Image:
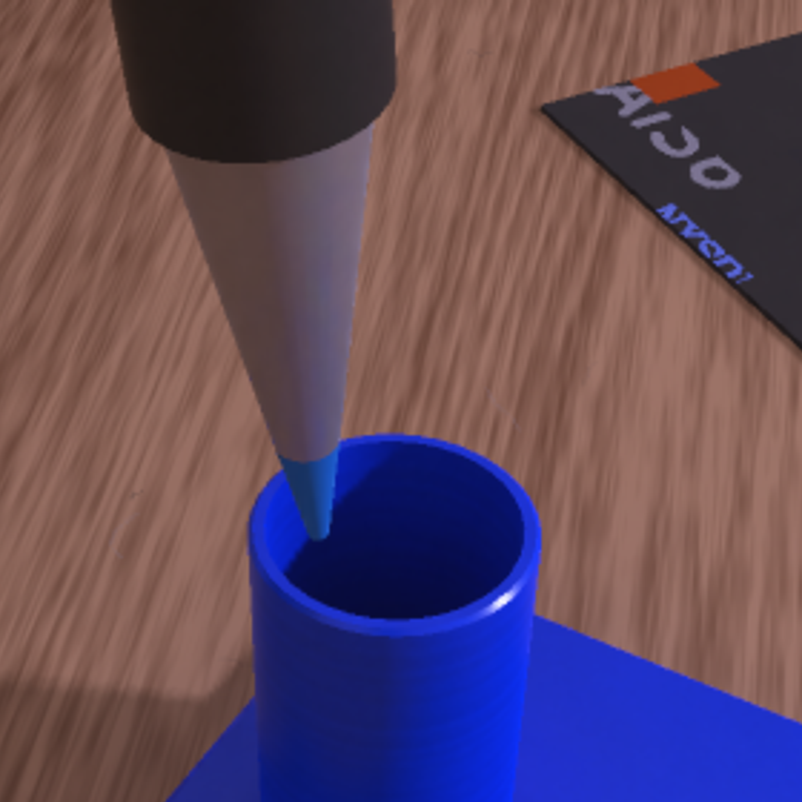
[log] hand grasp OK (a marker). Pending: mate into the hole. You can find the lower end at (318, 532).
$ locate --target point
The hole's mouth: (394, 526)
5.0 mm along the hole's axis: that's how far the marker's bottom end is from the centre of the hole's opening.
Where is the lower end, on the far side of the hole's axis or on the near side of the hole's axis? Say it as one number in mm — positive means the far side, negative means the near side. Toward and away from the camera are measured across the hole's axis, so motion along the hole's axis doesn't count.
-6.1
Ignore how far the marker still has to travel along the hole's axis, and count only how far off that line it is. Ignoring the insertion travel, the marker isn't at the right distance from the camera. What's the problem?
It's too close to the camera.
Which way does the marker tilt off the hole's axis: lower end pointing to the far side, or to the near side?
Far side
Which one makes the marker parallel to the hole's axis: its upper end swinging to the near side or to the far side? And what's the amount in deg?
Far side, 2°
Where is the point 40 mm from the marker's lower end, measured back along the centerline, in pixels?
(254, 19)
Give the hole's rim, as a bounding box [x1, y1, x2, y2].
[264, 441, 524, 619]
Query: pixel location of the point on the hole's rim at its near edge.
(395, 619)
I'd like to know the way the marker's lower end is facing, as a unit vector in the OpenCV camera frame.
[0.07, 0.64, 0.76]
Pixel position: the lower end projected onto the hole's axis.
(396, 476)
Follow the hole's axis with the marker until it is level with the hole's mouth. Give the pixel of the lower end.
(318, 582)
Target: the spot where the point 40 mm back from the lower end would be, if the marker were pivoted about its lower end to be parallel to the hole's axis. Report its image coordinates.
(313, 5)
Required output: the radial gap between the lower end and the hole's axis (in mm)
8.3 mm
